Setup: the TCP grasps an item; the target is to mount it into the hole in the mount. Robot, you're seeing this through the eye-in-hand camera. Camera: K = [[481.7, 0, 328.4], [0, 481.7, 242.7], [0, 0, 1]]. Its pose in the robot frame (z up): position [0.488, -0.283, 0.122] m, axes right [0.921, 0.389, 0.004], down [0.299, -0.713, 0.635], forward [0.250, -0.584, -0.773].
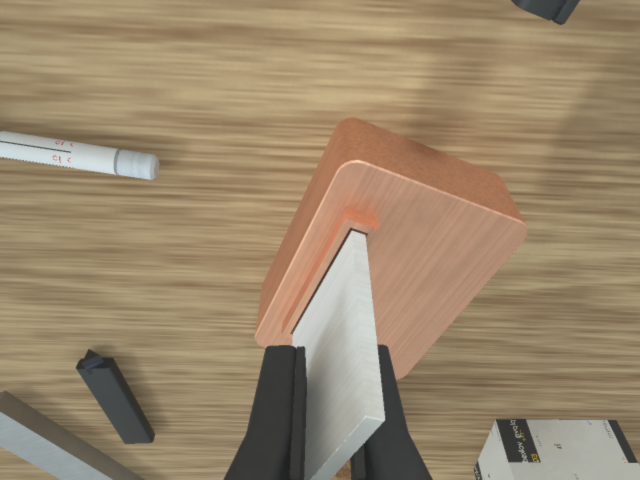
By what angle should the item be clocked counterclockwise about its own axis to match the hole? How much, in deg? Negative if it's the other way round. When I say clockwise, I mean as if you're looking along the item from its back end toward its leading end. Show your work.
Across its leading end, its midline runs from (319, 286) to (332, 290)
Matched to the hole, that would run from (319, 286) to (332, 290)
So it's rolled about 0°
Answer: 0
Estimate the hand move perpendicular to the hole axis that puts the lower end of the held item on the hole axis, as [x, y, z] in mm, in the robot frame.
[0.0, -0.2, 0.0]
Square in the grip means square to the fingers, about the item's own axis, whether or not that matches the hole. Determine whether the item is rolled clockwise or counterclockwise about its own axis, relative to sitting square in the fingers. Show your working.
Across its leading end, its midline runs from (319, 286) to (332, 290)
Square in the fingers, that would run from (319, 288) to (332, 288)
So it's rolled about 23° clockwise
Answer: clockwise
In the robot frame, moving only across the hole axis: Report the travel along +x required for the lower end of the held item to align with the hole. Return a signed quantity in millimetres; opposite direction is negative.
0.0
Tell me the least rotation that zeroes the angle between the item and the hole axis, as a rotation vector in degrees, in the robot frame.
[0, 0, 0]
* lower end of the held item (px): (325, 288)
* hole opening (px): (325, 288)
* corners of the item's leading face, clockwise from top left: (351, 230), (365, 234), (304, 336), (292, 332)
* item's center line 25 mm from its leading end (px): (326, 358)
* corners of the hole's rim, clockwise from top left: (350, 227), (368, 233), (305, 337), (289, 333)
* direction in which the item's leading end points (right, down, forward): [-0.01, -0.64, 0.77]
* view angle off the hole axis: 45°
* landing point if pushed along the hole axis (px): (325, 287)
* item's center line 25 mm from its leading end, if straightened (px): (325, 358)
